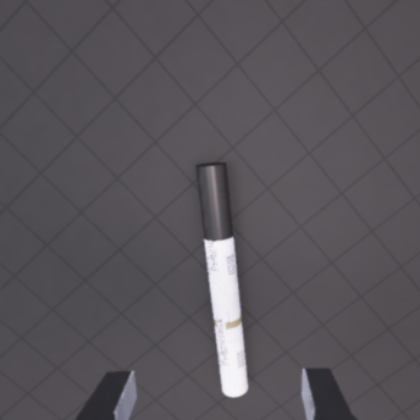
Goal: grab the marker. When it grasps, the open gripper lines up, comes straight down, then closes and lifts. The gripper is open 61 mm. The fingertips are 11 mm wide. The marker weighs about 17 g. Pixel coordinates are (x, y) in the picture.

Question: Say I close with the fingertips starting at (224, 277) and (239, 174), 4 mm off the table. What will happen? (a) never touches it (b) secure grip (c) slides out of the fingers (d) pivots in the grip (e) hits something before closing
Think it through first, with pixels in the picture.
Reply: Way in: a finger hits the marker at (223, 287).
Answer: e
